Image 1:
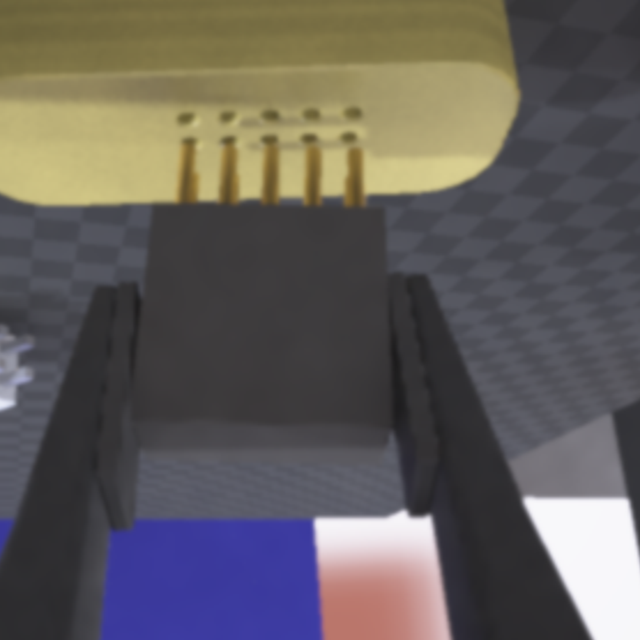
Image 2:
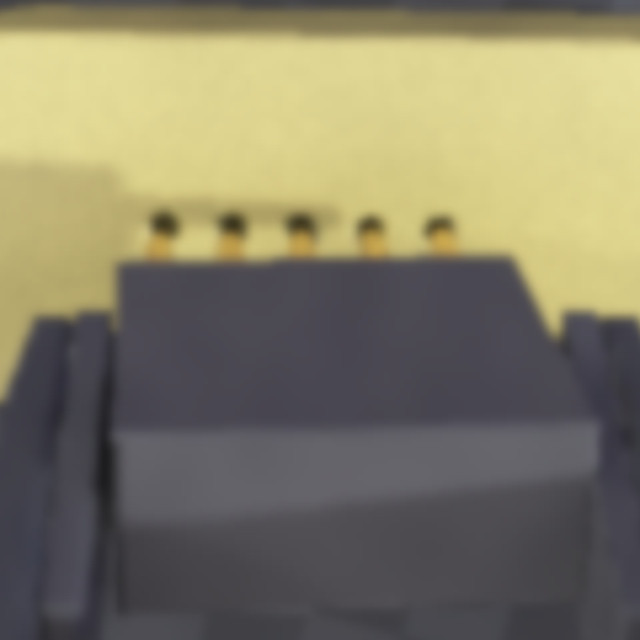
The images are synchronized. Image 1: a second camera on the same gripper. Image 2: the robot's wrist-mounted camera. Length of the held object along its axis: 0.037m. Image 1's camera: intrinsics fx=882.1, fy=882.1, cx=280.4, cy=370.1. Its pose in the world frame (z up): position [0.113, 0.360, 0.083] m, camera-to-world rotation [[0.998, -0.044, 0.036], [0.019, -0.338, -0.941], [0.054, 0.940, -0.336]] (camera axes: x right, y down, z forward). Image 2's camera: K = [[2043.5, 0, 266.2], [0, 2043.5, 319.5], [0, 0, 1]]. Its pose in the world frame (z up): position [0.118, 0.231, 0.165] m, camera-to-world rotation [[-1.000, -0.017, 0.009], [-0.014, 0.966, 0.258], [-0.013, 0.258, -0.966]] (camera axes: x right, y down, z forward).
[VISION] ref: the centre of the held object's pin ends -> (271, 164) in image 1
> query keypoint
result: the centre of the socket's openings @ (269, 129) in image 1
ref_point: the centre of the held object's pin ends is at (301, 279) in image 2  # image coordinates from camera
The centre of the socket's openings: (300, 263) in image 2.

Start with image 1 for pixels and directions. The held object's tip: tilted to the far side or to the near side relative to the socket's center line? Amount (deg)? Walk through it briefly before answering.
If it were straight, the held object would be seen about 57° from end-on
It's seen about 50° from end-on
Its tail end leans 57 - 50 = 7° to the near side, so its tip points to the far side
Final answer: Far side, 7 degrees

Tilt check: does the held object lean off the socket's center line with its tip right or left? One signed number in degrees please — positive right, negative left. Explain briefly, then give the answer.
Tip at (271, 164)
30 mm back along its center line: (263, 381)
If it were straight, that would be at (285, 393)
The difference has a component of 20.2 px left
At about 9.01 px/mm, that's 20.2 / 9.01 = 2.2 mm
Its tail end leans asin(2.2 / 30) = 4° that way, so its tip points right
Final answer: 4

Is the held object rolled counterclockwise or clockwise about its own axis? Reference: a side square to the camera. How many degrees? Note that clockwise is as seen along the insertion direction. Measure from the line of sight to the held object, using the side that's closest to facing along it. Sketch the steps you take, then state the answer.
Across its tip, its midline runs from (182, 162) to (361, 166)
Square to the camera, that would run from (182, 160) to (361, 168)
So it's rolled about 2° counterclockwise
Final answer: Counterclockwise, 2 degrees
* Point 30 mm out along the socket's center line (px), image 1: (282, 351)
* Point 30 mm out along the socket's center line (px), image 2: (302, 379)
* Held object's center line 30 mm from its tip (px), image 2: (342, 462)
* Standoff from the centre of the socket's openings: 5.1 mm
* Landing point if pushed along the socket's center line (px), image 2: (300, 263)
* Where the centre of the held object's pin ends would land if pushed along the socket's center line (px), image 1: (269, 129)

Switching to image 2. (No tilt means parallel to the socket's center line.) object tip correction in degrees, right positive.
4

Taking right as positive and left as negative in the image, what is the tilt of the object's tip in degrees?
-4°
